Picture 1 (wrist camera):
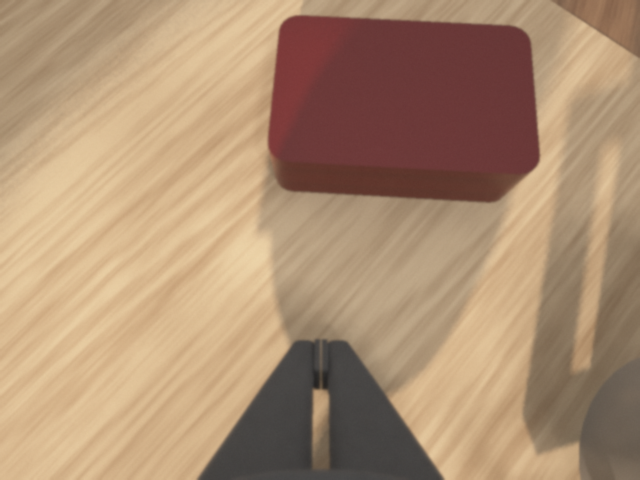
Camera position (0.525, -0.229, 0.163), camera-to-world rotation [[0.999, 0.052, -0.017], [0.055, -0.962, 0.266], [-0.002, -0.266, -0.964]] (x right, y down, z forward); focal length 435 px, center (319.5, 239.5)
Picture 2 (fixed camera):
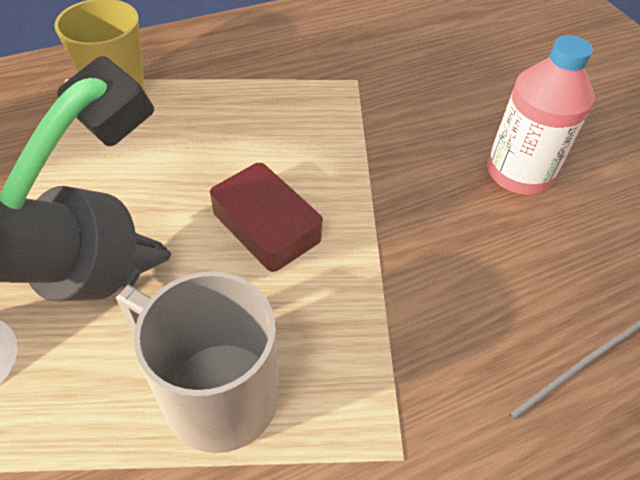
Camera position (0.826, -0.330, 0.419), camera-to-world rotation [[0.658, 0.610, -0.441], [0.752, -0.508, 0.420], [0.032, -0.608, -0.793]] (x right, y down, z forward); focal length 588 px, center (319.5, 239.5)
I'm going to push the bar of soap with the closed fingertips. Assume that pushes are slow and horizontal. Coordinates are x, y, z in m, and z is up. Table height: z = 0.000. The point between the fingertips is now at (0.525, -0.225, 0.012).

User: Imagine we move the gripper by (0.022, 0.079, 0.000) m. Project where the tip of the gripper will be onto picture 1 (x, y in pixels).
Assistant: (390, 140)

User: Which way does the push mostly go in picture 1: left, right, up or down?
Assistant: up

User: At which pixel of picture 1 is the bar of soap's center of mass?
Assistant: (397, 111)

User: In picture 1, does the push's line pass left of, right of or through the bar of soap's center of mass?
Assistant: Through it

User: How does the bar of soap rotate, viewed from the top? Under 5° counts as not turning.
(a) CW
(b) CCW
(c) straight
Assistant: c
